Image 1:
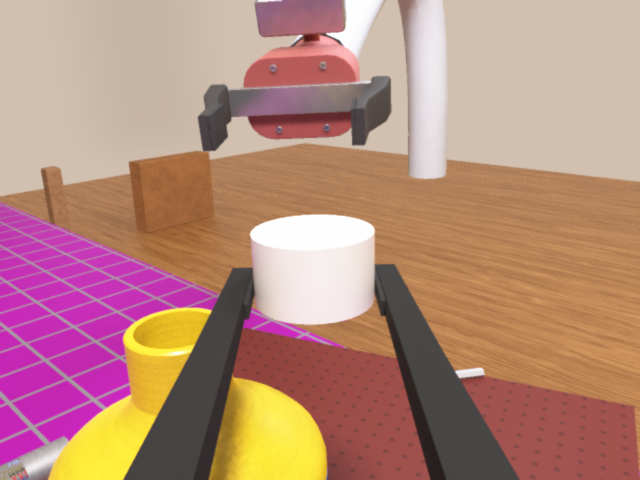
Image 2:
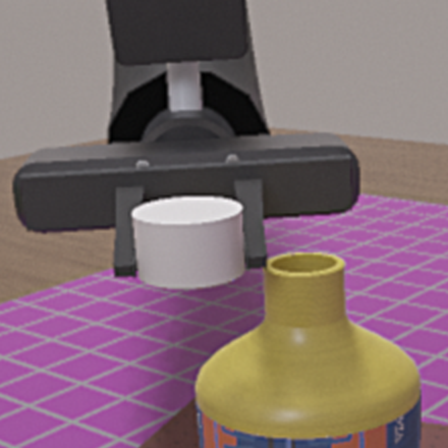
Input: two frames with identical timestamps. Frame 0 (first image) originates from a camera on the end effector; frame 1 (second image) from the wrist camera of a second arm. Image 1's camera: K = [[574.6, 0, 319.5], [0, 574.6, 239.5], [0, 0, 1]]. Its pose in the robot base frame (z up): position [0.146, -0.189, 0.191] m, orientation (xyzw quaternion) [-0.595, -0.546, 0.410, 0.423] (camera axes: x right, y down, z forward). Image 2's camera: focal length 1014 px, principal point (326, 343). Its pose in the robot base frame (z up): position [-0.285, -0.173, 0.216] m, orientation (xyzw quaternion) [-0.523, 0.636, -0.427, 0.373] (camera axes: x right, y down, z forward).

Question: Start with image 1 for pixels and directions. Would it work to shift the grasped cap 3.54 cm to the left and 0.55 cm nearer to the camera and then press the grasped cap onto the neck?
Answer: Yes. It's already straight, so go ahead.
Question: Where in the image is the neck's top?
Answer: (176, 328)
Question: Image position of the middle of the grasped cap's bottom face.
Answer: (314, 299)
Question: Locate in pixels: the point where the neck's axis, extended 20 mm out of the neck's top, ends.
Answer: (168, 252)
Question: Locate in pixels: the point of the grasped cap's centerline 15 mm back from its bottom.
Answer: (312, 245)
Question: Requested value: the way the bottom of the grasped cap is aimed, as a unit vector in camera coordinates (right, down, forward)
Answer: [0.03, 0.96, 0.29]
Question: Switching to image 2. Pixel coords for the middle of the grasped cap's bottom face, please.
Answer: (192, 272)
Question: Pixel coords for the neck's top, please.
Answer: (303, 263)
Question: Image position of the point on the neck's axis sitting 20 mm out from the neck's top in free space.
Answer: (301, 199)
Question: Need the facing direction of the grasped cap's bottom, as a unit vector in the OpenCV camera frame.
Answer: [0.02, 0.93, 0.37]
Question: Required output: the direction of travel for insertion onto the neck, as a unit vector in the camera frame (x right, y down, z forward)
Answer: [0.03, 0.93, 0.36]
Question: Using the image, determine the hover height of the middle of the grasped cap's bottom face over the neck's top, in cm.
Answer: 0.22 cm
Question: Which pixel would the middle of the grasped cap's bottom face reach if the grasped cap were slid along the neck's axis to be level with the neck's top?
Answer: (192, 279)
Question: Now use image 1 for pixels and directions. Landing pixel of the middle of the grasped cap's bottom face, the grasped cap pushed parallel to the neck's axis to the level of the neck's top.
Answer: (315, 307)
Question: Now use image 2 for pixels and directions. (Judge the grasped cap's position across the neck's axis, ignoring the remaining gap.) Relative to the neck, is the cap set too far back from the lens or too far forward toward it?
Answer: Too far forward toward the lens, 11.4 mm.
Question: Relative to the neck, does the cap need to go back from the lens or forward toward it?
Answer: Back from the lens, 11.4 mm.
